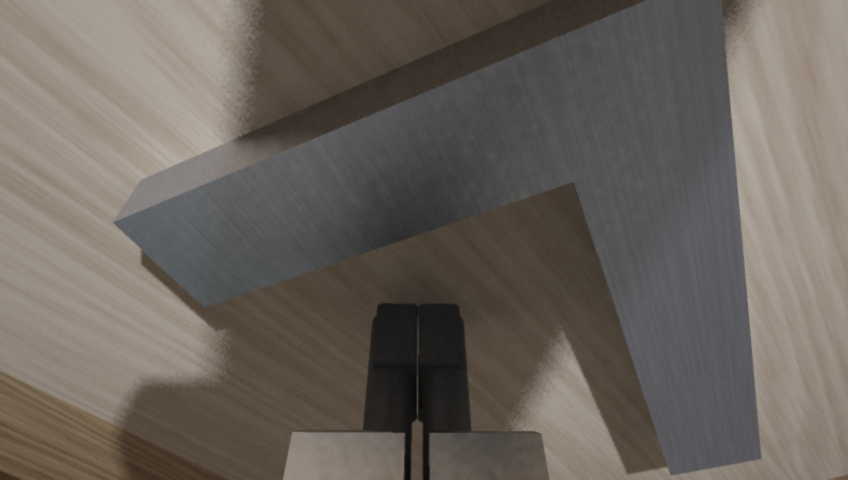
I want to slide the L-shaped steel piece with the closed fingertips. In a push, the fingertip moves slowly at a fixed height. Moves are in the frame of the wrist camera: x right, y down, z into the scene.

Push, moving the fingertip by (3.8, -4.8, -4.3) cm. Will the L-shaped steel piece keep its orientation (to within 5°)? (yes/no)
no

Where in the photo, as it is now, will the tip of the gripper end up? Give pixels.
(653, 82)
